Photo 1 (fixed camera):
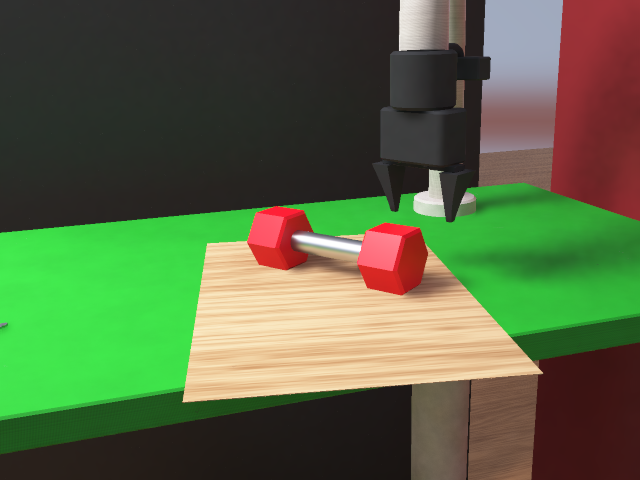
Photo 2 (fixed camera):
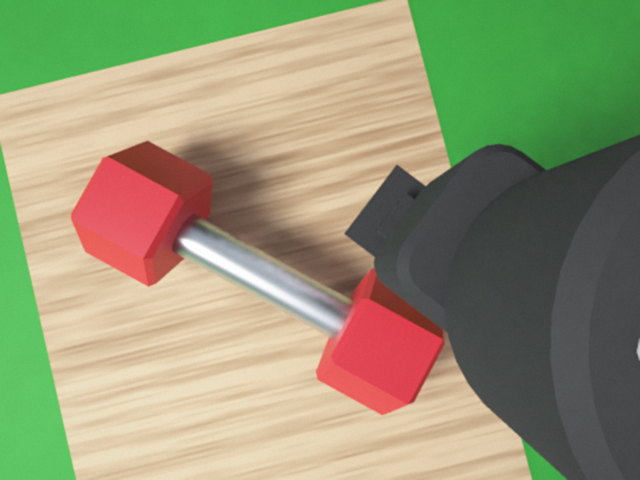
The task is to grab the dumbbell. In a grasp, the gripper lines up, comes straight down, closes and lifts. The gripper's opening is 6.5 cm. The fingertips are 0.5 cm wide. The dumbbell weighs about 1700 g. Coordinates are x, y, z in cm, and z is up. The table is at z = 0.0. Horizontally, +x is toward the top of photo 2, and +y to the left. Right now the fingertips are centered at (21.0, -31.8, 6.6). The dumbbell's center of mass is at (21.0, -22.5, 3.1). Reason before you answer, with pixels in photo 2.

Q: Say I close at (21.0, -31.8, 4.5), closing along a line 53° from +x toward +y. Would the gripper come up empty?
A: Open fingertips: (387, 240) and (488, 316)
Their height above the table: 4.5 cm
Way in: clear.
Between the pads: nothing. They close 1.3 cm to the side of it.
Answer: Yes
